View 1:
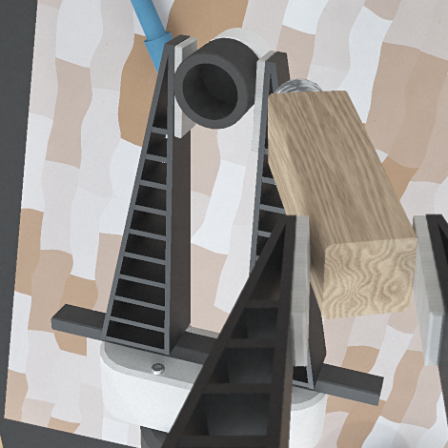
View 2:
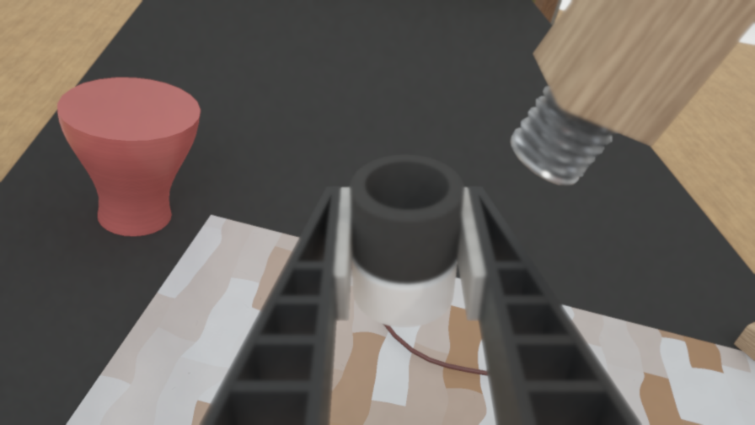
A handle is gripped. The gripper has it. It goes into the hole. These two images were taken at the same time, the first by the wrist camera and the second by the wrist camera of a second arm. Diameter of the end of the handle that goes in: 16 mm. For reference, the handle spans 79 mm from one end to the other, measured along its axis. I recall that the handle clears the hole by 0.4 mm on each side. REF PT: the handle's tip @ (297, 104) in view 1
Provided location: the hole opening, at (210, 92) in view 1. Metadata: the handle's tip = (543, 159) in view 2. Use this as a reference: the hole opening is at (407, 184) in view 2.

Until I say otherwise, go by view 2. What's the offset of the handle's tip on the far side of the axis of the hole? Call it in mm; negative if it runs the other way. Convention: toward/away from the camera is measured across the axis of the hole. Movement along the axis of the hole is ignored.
8

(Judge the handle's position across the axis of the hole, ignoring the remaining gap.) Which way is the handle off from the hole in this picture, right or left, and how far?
Right, 26 mm

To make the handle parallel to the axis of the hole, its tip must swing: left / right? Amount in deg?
25° right

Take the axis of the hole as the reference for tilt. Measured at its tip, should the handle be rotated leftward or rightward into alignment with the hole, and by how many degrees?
Rightward, 25°
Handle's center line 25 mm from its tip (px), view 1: (314, 146)
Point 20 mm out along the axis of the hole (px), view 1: (182, 116)
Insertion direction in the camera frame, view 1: [0.21, -0.49, 0.84]
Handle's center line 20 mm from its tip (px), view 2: (607, 76)
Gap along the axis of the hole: 4 mm
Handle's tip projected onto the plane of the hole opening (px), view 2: (539, 177)
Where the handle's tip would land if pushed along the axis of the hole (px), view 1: (301, 99)

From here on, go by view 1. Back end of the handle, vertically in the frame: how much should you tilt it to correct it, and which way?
5°, up
